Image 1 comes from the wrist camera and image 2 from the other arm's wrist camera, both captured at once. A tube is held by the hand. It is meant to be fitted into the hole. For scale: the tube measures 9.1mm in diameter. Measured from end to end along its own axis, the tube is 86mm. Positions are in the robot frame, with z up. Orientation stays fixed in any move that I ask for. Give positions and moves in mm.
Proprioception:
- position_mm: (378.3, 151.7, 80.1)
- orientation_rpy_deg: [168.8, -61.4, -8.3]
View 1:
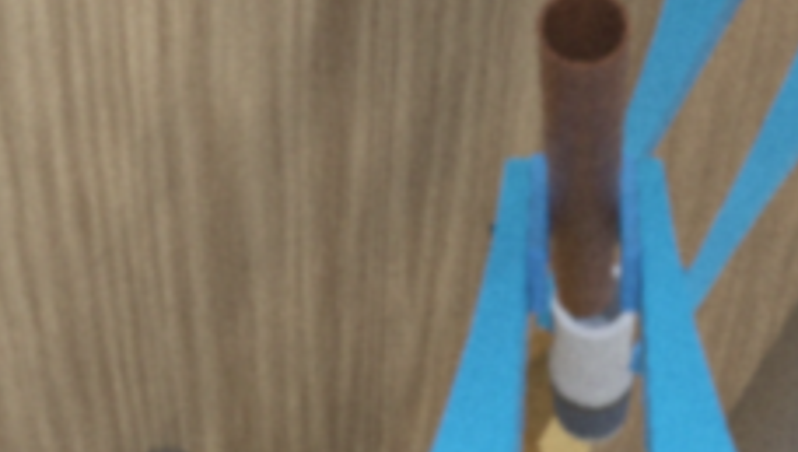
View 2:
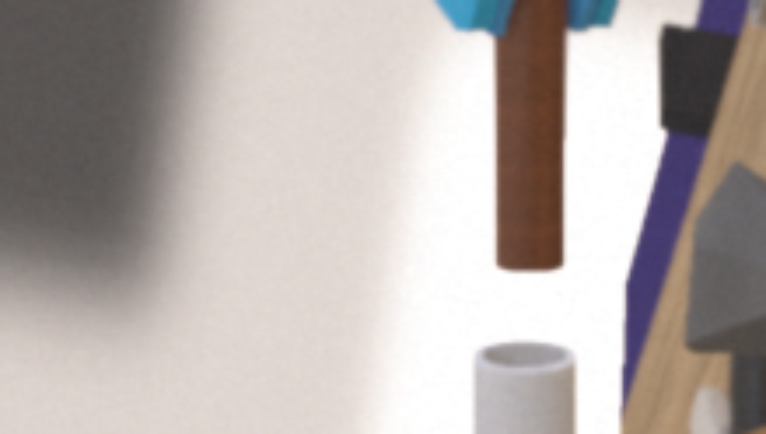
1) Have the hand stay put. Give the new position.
(378.3, 151.7, 80.1)
